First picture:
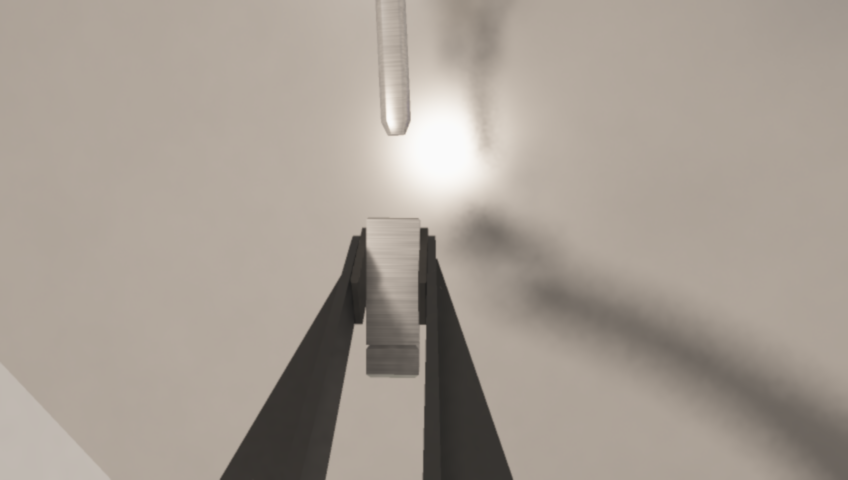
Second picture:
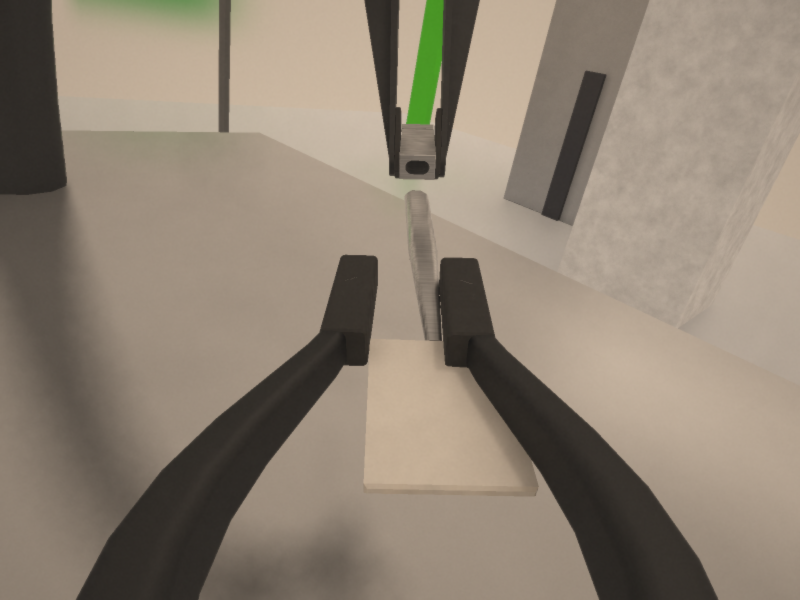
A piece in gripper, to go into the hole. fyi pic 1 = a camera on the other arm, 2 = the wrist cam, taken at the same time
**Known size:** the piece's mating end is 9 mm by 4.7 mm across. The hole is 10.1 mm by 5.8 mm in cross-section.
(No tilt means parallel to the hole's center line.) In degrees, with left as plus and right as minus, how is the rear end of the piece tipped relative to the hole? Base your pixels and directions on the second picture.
-3°

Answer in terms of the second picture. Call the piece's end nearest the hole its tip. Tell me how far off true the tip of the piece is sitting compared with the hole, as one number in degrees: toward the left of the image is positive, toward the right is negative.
3°

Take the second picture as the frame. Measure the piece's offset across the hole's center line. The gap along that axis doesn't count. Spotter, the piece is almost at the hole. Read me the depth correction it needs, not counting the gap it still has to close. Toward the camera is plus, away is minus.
+1.3 mm
